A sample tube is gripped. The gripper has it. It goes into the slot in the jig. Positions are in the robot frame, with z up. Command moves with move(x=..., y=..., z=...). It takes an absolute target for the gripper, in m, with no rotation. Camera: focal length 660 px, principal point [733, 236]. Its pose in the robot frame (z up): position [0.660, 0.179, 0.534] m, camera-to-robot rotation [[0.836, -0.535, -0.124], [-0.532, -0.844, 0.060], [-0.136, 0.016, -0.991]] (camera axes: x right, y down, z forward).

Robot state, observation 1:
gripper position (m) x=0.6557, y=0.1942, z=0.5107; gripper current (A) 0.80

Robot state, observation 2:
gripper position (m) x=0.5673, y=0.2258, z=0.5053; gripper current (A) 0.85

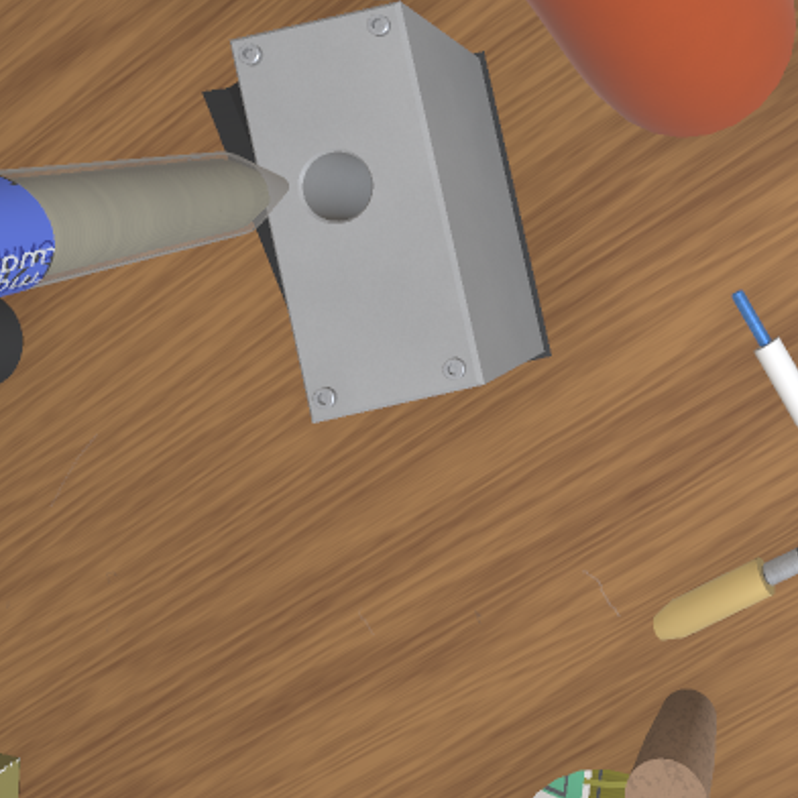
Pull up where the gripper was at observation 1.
x=0.6557, y=0.1942, z=0.5107

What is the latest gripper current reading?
0.85 A

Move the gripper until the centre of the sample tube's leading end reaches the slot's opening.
move(x=0.5657, y=0.2280, z=0.4859)
